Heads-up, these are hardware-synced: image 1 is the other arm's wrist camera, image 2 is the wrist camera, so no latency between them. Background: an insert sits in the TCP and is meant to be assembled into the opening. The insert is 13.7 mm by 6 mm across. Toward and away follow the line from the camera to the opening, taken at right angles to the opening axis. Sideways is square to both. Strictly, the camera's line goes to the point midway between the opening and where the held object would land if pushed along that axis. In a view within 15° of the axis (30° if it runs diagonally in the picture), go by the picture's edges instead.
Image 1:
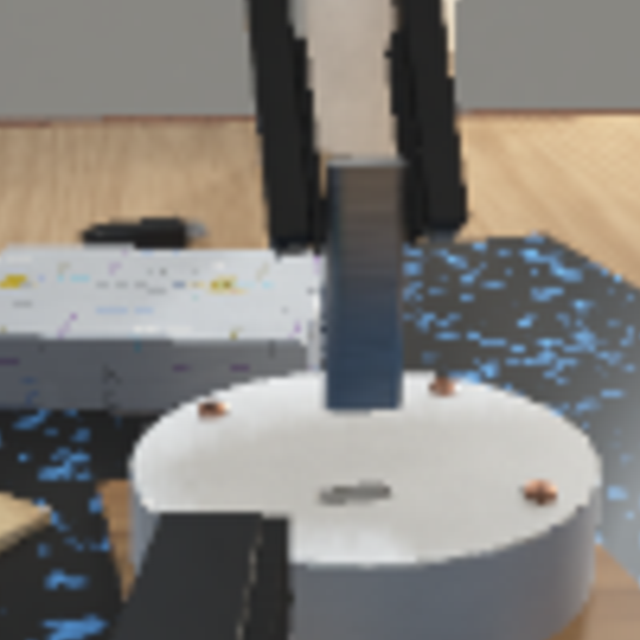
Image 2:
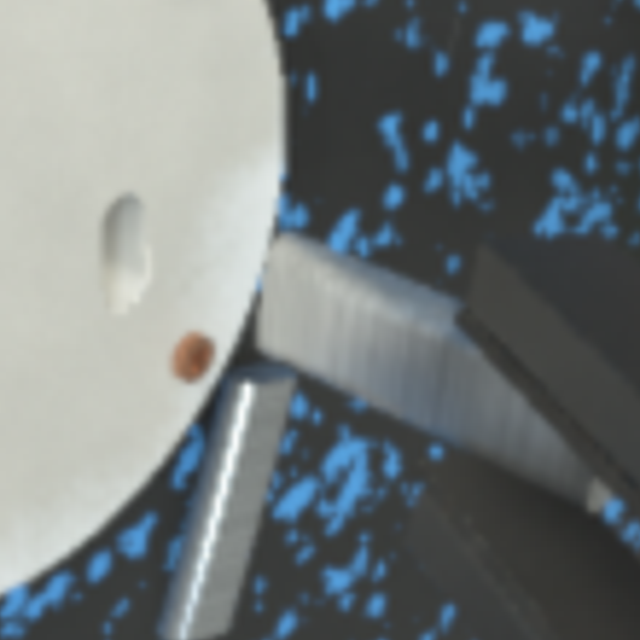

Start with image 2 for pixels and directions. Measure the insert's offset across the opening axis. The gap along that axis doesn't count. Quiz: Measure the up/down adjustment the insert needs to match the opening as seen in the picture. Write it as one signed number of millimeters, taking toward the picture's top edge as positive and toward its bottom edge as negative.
-3.2 mm
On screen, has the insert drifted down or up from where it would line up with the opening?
Up
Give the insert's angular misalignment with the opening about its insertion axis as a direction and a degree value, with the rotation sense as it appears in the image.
clockwise 7 deg
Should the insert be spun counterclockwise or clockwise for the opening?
Counterclockwise
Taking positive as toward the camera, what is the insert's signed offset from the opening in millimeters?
-3.8 mm
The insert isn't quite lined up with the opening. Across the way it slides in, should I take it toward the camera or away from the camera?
toward
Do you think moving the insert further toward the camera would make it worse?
No
